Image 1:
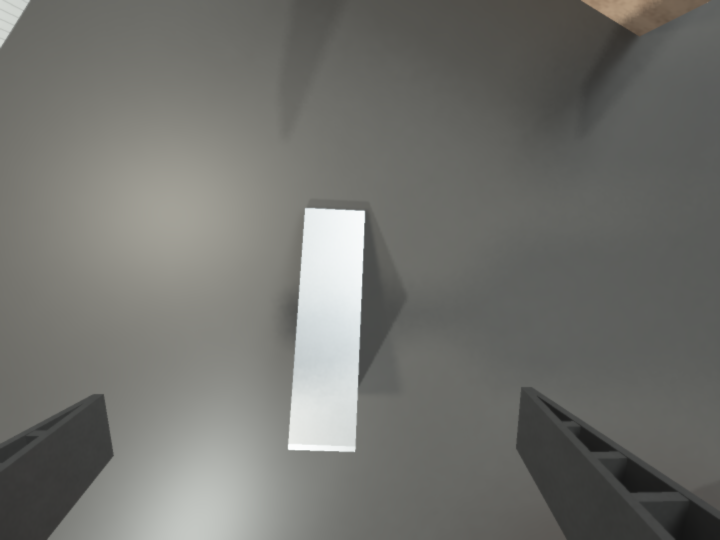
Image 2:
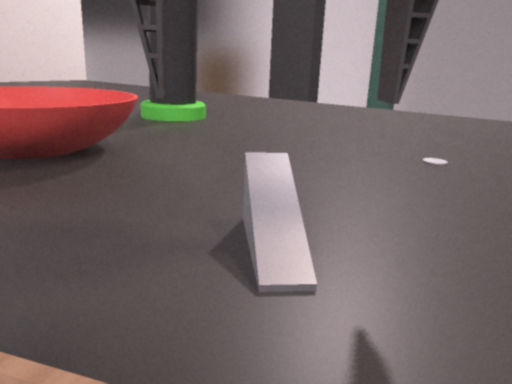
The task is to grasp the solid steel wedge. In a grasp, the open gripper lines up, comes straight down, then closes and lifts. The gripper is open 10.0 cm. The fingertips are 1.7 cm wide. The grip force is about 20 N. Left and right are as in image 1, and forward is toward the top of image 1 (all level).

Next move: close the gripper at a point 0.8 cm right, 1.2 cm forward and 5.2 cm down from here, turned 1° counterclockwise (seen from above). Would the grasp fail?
No
